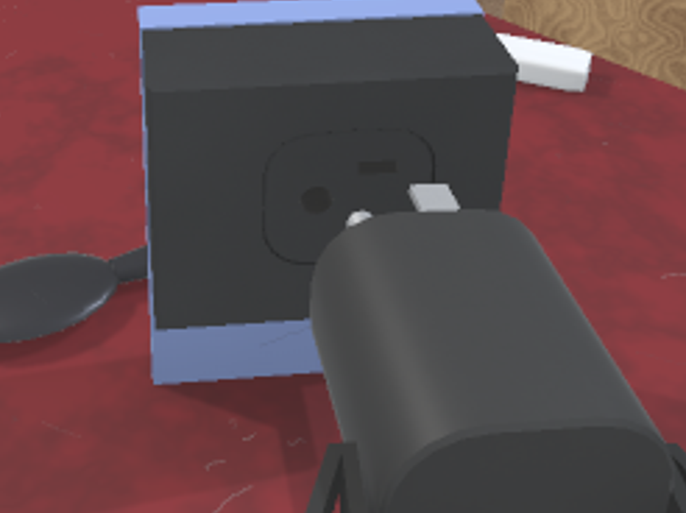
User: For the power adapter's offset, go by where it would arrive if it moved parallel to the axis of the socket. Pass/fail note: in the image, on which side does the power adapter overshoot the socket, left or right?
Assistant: Right
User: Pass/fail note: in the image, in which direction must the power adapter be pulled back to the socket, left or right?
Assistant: Left
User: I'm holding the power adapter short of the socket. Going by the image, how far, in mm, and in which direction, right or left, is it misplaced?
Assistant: 6 mm, right
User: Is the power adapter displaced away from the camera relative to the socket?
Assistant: No
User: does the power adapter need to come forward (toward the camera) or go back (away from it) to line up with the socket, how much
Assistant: back, 2 mm
